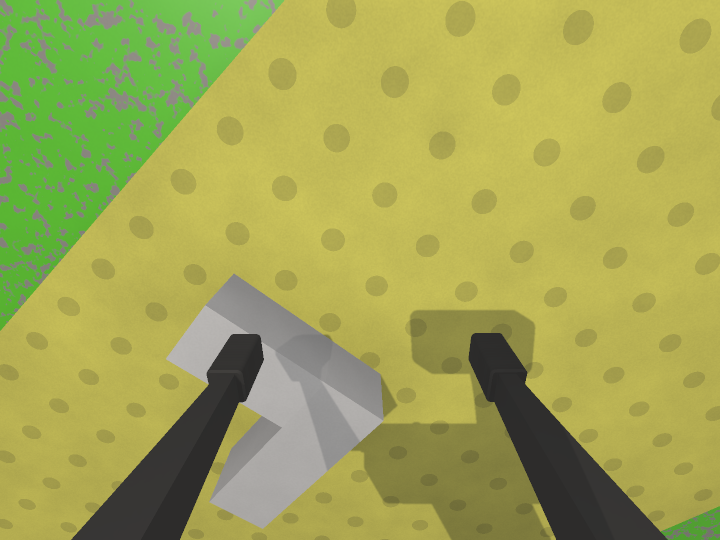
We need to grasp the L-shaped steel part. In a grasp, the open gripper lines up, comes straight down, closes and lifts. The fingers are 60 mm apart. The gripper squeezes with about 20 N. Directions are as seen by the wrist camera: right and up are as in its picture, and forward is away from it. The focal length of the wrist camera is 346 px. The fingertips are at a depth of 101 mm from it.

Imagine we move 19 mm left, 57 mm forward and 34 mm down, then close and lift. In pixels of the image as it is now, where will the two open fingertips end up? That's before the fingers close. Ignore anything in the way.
(256, 393) and (387, 393)

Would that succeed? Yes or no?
Yes

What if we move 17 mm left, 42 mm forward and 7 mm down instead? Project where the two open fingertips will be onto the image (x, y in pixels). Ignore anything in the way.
(250, 342) and (396, 341)

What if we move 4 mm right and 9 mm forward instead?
(282, 341) and (471, 340)

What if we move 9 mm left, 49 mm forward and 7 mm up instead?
(274, 305) and (413, 305)

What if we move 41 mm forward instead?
(291, 325) and (437, 324)
